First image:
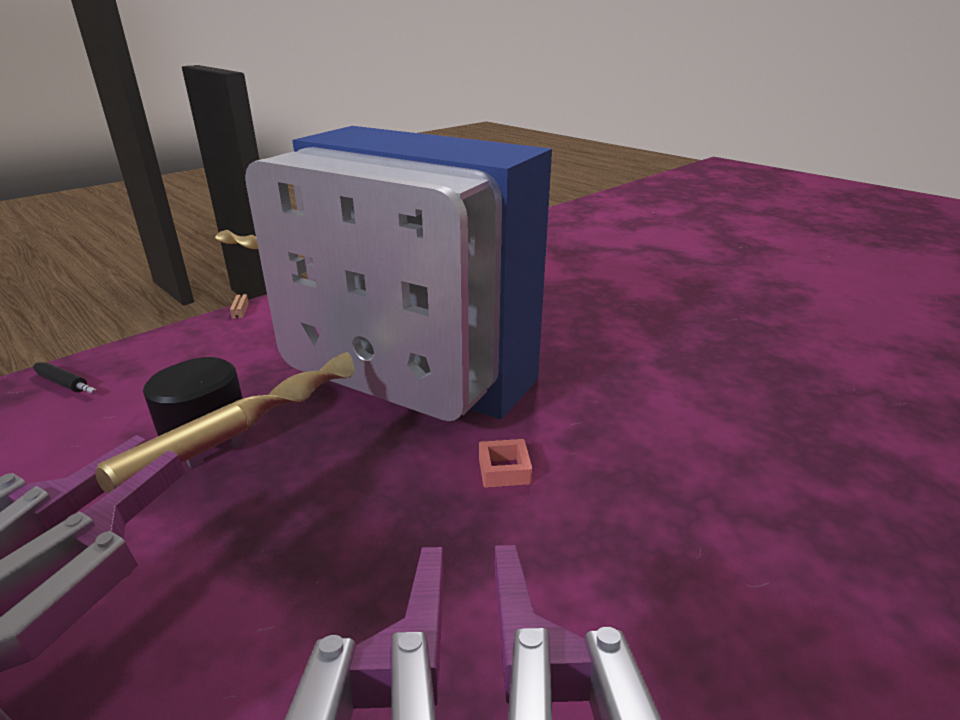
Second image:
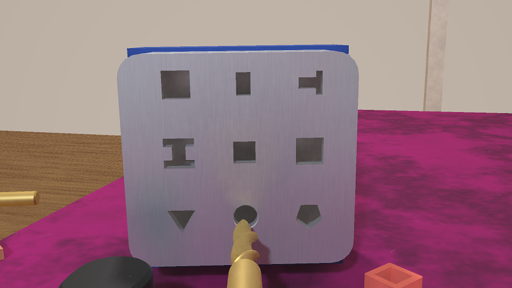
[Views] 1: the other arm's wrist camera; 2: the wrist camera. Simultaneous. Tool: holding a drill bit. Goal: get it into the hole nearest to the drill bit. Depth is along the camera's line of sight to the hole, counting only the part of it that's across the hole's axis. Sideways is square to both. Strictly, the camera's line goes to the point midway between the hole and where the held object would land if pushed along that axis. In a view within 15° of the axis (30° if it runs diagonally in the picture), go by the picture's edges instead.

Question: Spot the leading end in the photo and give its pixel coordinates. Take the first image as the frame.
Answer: [349, 363]

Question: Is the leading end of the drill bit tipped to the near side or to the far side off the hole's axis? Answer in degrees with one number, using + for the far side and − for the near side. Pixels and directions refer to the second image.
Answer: 8

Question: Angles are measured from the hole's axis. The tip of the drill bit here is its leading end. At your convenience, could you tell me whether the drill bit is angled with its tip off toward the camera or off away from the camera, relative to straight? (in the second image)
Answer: Away

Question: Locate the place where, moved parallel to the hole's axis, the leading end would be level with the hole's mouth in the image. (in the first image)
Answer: [363, 354]

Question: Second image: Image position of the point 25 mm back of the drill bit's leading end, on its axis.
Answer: [245, 243]

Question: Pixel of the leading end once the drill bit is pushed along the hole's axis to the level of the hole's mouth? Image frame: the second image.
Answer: [245, 222]

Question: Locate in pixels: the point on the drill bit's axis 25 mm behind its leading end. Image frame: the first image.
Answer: [313, 381]

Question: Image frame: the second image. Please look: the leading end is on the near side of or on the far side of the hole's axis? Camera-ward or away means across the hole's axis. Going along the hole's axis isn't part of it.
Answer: Far side

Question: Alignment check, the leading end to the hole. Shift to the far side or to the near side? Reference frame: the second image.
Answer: Near side

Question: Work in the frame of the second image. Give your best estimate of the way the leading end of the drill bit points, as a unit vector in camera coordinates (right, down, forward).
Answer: [-0.01, -0.07, 1.00]

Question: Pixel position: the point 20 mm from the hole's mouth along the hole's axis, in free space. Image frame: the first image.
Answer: [336, 366]

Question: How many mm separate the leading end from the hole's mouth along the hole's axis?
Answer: 11.0 mm

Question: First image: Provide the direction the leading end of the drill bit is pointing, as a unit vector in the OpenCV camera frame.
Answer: [0.50, -0.32, 0.81]

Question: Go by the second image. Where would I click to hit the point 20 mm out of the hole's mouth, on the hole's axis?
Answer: [245, 231]

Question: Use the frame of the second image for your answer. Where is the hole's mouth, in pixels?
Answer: [245, 217]

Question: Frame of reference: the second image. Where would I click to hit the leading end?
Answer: [245, 230]

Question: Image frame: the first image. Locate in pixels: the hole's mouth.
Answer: [363, 348]

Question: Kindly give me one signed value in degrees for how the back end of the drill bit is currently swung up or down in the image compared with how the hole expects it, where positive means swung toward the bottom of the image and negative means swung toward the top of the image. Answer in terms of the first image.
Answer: -6°
